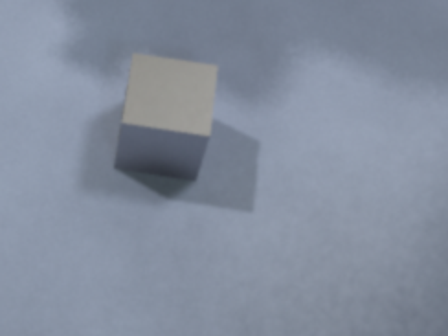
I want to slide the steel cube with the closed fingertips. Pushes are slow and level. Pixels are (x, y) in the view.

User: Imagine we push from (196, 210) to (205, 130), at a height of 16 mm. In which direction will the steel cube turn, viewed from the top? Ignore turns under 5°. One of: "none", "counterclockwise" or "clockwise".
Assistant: counterclockwise
